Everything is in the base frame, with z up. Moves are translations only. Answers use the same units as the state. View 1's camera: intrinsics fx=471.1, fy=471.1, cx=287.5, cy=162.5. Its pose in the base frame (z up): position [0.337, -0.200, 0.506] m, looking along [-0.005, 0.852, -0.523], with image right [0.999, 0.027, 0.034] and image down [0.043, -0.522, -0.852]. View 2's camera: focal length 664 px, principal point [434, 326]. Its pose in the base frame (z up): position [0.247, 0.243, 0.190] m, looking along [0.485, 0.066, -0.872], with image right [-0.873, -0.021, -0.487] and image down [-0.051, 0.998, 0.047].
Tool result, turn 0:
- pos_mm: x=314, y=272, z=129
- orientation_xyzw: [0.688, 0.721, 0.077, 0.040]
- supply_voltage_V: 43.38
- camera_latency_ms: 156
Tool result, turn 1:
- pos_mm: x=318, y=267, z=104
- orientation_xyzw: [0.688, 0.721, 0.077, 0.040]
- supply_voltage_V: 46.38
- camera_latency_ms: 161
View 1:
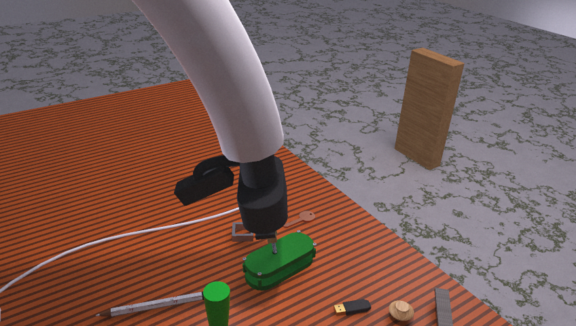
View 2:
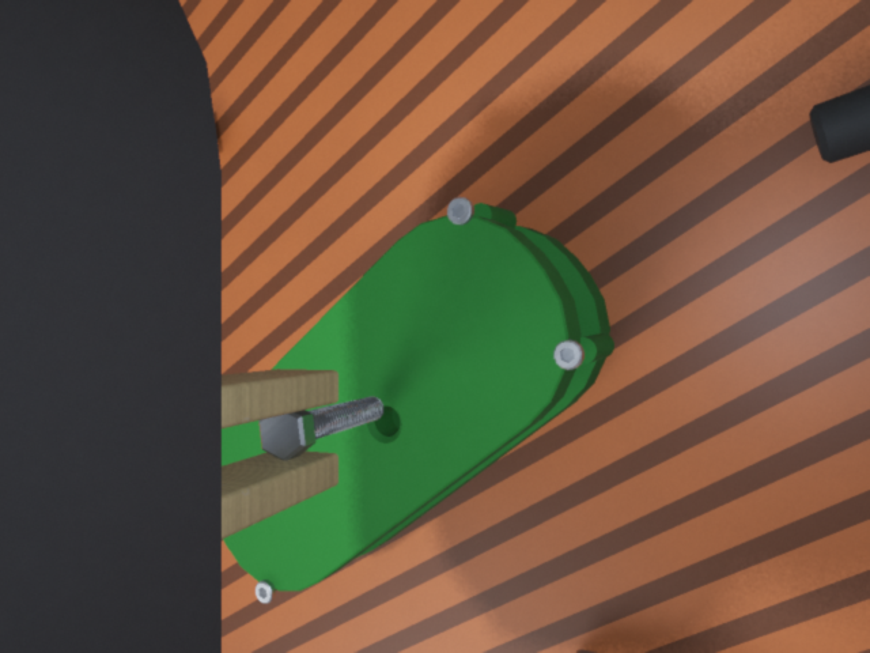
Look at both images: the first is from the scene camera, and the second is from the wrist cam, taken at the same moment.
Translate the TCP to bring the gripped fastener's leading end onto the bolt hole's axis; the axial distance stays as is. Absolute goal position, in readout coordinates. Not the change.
x=317, y=270, z=104
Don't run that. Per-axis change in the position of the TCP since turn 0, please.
x=4, y=-5, z=-25
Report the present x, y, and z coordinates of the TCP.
x=318, y=267, z=104
